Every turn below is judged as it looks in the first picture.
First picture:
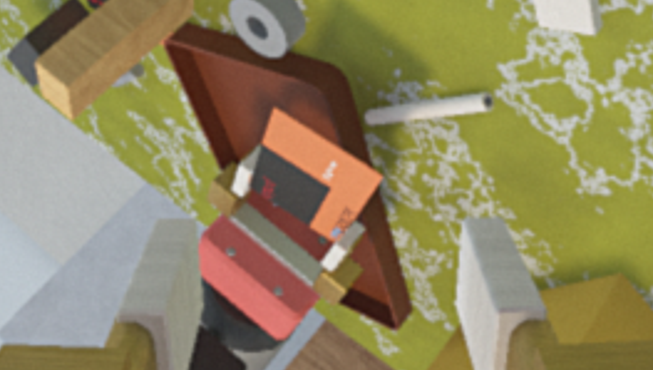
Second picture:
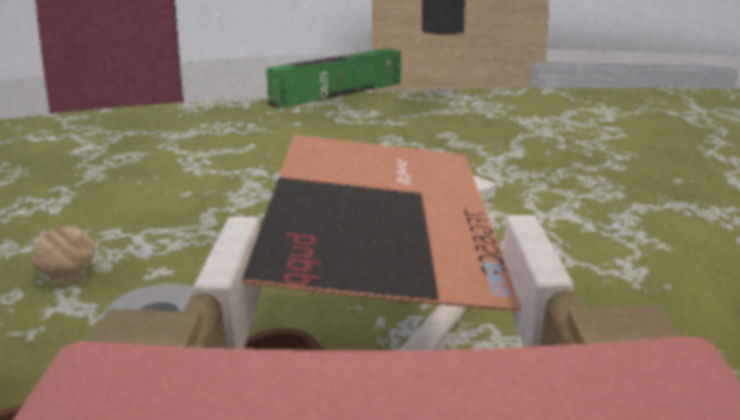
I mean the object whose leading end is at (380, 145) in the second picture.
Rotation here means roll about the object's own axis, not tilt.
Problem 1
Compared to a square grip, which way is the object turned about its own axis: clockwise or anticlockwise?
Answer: Anticlockwise

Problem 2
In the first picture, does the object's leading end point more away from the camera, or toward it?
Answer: Toward
